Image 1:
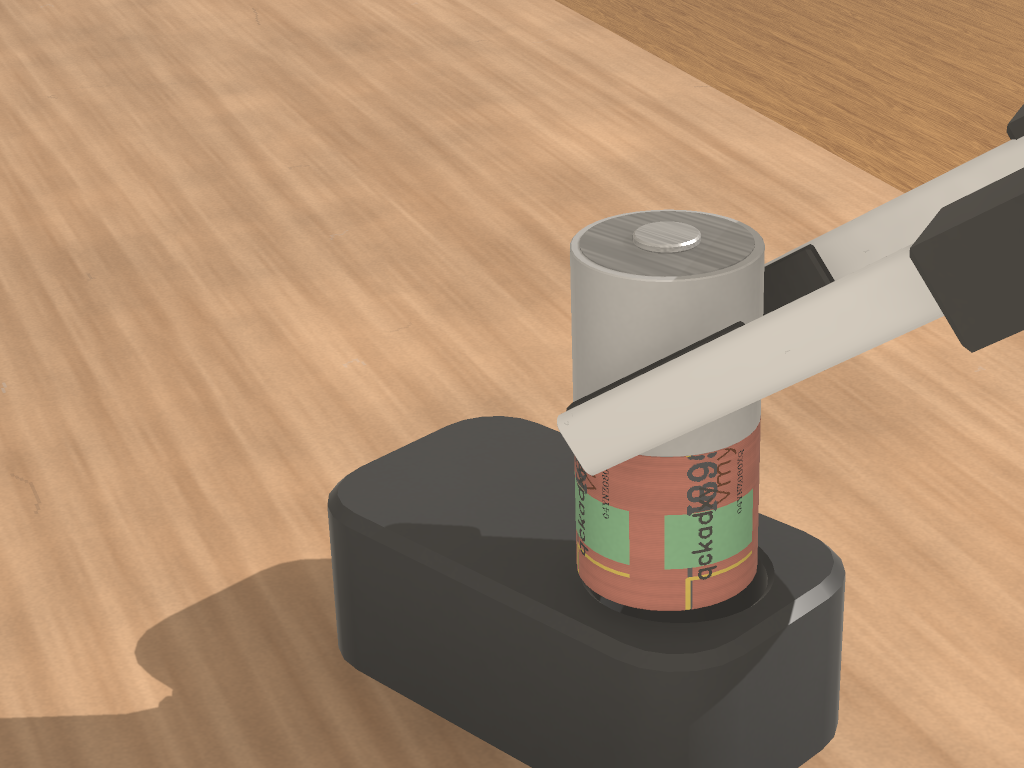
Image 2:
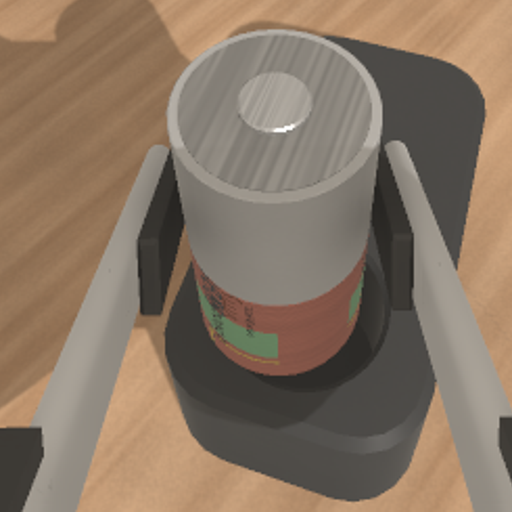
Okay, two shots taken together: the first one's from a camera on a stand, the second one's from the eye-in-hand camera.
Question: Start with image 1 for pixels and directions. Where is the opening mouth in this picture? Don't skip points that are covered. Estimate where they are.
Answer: (676, 570)
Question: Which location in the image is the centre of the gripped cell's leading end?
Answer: (666, 565)
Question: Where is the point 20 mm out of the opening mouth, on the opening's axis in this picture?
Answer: (677, 449)
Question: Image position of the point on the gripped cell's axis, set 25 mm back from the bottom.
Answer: (666, 409)
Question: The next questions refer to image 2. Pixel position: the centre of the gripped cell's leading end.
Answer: (280, 294)
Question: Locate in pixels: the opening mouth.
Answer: (305, 303)
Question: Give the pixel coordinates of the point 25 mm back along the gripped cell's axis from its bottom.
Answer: (278, 215)
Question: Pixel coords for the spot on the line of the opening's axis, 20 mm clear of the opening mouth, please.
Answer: (305, 243)
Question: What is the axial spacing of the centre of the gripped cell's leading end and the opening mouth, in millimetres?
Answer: 3.1
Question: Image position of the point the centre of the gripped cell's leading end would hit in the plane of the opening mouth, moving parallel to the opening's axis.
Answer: (280, 303)
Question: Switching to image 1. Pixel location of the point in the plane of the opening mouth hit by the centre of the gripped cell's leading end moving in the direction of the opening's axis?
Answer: (666, 583)
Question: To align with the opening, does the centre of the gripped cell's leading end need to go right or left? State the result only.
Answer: Right
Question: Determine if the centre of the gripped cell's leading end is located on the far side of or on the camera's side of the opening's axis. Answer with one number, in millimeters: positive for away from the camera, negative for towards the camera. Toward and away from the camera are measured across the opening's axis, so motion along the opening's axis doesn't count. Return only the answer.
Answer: -3.7
